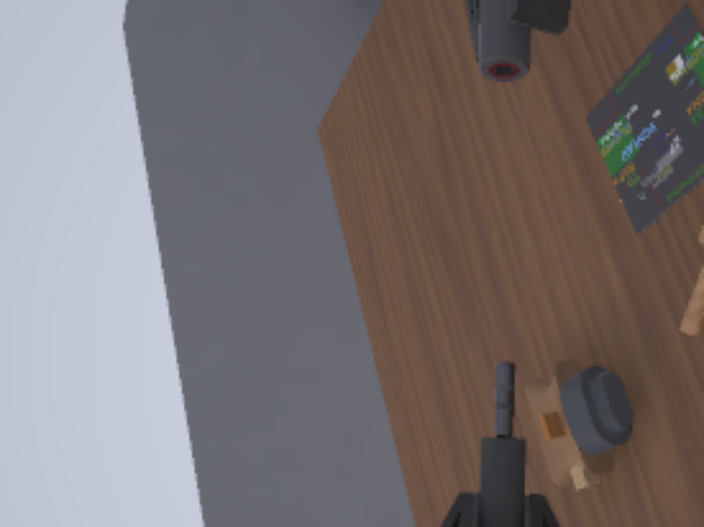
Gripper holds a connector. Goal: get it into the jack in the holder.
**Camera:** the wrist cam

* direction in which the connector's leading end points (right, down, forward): [0.03, -1.00, 0.09]
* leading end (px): x=506, y=362
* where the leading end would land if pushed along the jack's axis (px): x=508, y=55
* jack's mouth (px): x=504, y=70

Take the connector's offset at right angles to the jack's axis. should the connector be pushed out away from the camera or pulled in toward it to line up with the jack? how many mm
pushed out away from the camera, 5.7 mm

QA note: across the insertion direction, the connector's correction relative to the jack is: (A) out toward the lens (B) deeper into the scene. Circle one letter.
B

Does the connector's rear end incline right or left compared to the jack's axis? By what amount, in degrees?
left, 1°
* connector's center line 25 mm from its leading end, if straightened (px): x=504, y=498
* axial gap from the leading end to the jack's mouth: 59.0 mm

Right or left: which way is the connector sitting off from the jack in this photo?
right

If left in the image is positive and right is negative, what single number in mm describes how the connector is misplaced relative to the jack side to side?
-0.9 mm
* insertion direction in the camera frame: [0.01, -1.00, 0.08]
